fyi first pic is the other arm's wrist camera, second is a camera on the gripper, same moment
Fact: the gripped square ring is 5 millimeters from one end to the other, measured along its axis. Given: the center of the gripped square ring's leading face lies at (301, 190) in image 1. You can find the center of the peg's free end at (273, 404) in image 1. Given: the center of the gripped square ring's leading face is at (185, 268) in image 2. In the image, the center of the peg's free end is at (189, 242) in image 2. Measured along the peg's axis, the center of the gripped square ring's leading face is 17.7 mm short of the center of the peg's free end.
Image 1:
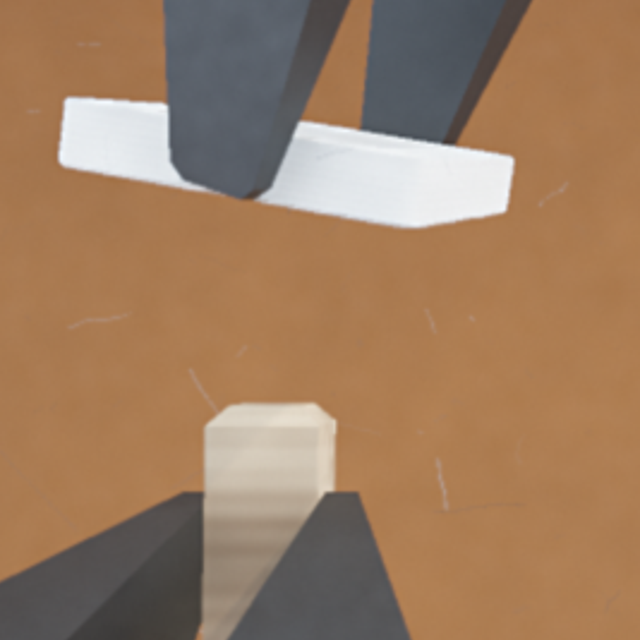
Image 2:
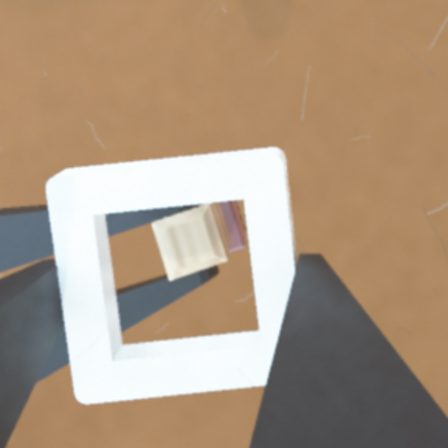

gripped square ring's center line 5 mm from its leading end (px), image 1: (310, 131)
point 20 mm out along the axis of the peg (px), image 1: (276, 163)
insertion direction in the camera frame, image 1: [0.00, 1.00, -0.07]
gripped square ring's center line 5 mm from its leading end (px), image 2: (177, 280)
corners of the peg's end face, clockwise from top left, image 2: (163, 230), (202, 217), (214, 255), (175, 268)
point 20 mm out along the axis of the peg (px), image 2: (179, 252)
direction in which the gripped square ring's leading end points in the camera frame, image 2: [-0.01, -0.10, 1.00]
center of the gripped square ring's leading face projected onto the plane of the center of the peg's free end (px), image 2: (192, 257)
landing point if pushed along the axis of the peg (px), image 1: (299, 405)

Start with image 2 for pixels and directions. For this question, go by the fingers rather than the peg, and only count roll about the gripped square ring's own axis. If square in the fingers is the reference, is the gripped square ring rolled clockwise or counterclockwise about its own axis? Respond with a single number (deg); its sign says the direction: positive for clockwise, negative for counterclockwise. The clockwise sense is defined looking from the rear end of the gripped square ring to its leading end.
-5

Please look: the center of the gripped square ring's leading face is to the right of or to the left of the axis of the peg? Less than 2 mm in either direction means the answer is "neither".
neither

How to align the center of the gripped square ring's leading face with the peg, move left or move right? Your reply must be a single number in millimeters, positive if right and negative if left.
-0.6

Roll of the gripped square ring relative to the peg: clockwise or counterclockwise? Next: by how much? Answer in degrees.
12 deg clockwise

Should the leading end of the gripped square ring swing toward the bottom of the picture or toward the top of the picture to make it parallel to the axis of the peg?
down

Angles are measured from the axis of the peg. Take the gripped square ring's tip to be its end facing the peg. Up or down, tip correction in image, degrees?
Down 12°

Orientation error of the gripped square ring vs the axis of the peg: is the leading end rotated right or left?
right

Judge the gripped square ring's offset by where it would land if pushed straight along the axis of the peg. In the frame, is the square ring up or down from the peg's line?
It's down from the line in the frame.

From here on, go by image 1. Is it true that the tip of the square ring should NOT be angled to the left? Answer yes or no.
yes

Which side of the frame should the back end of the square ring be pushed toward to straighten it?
Left

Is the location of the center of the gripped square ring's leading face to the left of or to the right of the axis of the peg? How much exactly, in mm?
2.1 mm right

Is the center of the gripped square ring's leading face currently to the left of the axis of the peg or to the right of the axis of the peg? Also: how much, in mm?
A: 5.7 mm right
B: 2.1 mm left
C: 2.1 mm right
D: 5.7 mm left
C
